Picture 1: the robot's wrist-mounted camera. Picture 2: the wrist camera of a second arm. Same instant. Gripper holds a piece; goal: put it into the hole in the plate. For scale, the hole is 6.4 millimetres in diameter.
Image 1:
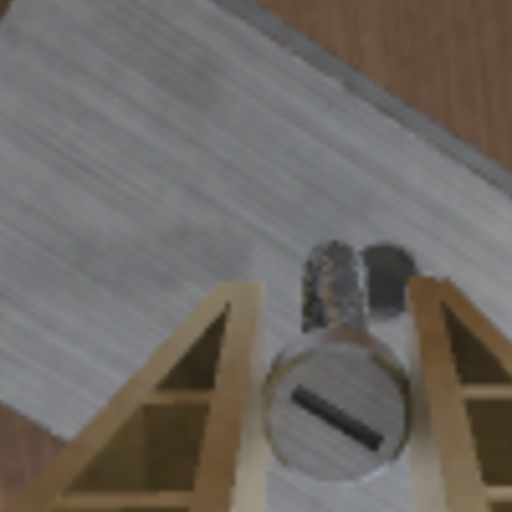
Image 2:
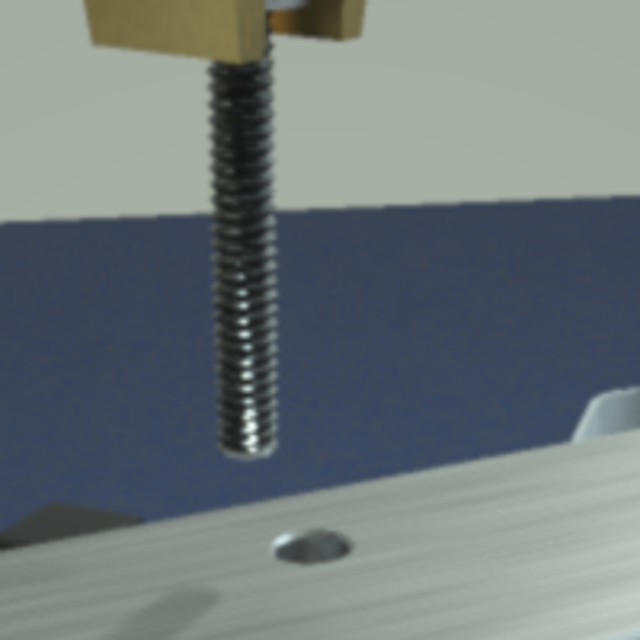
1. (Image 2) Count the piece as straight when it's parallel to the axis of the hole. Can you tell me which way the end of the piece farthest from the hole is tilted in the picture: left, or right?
Right
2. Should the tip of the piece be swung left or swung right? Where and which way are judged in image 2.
It should be swung right.
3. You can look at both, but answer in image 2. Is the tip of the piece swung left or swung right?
It's swung left.
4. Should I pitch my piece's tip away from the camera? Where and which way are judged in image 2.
No.
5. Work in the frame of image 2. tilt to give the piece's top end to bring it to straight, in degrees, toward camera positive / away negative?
-2°
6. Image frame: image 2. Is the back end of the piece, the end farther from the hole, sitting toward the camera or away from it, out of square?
Toward the camera
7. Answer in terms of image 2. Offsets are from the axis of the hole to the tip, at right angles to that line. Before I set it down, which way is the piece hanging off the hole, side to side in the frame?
Left
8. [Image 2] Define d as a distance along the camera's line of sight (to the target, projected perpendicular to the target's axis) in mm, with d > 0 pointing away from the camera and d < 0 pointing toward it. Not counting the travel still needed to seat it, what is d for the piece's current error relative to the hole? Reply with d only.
-1.4
